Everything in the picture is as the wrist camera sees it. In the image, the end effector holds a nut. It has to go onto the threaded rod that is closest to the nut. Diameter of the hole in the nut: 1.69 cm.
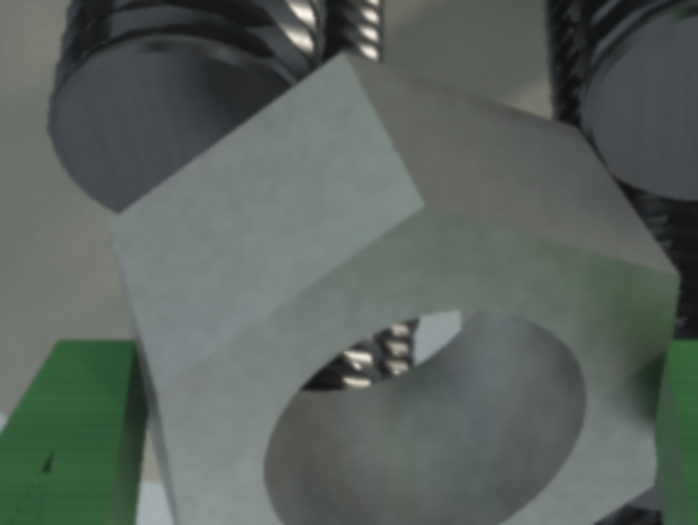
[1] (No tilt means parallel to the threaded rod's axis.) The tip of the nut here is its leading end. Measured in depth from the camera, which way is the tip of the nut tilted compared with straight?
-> Away from the camera
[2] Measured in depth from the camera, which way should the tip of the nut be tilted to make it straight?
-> Toward the camera
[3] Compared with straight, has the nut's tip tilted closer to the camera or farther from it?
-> Farther from the camera.
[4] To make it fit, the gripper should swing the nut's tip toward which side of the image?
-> Right
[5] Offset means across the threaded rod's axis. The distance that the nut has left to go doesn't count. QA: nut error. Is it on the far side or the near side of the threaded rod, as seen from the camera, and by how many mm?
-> Far side, 1 mm
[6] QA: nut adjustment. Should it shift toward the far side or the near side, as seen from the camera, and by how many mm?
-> Near side, 1 mm
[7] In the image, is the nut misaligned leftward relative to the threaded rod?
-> No
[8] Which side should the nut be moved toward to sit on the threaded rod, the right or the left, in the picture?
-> left
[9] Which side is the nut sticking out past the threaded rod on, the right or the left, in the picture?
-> right
